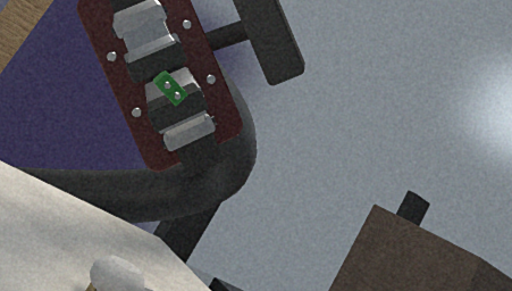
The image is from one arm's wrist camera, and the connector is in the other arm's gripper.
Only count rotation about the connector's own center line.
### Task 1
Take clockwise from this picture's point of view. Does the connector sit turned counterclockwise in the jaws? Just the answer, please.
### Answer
Yes
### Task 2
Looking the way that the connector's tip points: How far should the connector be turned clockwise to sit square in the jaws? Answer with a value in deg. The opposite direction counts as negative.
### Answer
-19
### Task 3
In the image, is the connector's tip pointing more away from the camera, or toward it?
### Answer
Toward
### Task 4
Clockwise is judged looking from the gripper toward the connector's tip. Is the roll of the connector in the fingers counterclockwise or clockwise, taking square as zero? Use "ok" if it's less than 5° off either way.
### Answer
Clockwise
